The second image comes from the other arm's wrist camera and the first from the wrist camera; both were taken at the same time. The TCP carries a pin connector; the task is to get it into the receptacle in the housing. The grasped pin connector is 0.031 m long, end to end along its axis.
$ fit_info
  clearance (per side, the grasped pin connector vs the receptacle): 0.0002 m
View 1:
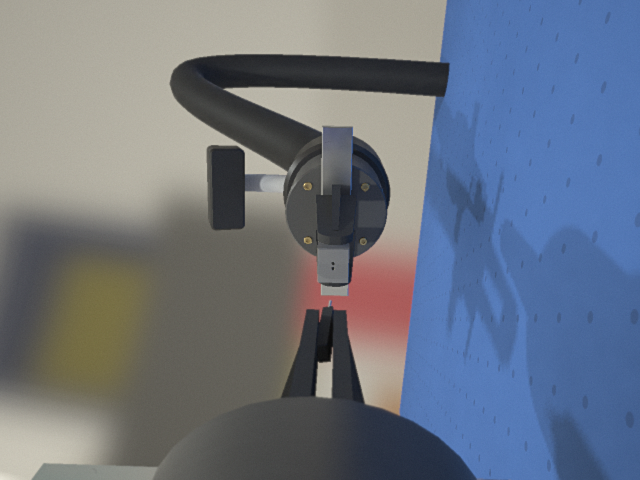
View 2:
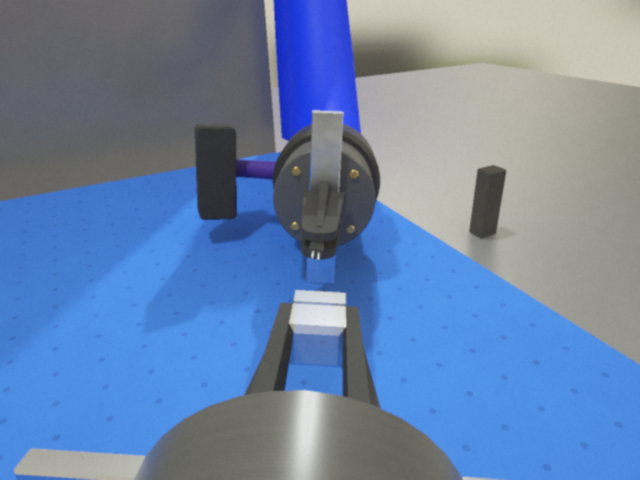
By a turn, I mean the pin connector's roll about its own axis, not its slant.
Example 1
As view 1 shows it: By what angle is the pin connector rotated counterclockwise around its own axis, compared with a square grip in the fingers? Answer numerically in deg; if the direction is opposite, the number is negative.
11.6
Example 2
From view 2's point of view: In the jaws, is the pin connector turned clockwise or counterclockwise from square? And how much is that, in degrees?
clockwise, 11.6°
